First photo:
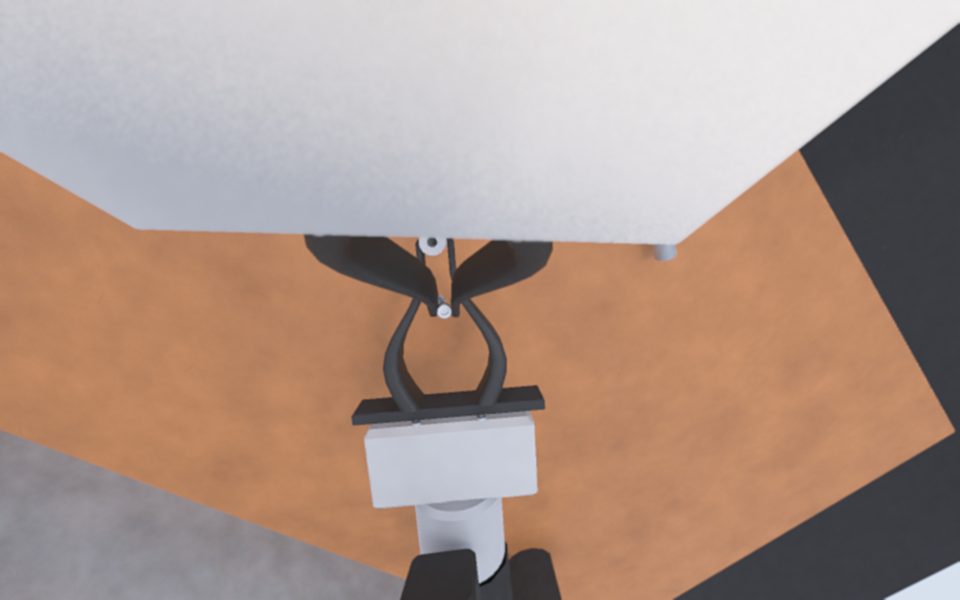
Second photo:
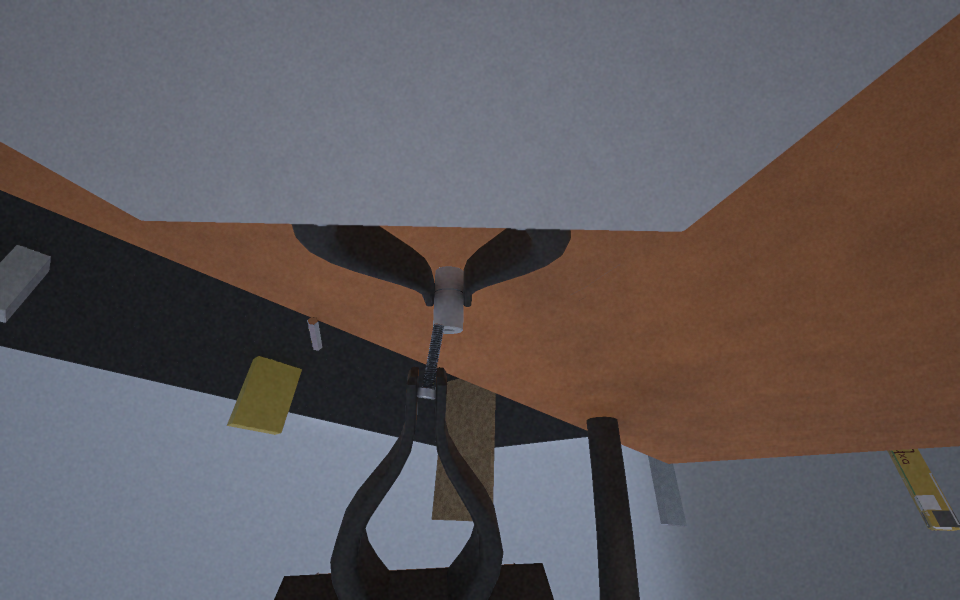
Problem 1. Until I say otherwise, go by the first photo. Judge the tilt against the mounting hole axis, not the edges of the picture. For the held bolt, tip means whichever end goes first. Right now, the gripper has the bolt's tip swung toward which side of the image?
Left
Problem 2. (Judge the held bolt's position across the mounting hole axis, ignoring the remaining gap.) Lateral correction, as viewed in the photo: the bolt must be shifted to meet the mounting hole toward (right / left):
Left
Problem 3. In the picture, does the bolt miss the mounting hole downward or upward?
It misses downward in the picture.
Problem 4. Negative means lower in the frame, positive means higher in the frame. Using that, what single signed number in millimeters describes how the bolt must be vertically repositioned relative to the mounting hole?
+26 mm
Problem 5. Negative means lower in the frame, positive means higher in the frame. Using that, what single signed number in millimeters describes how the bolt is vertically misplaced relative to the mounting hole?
-26 mm
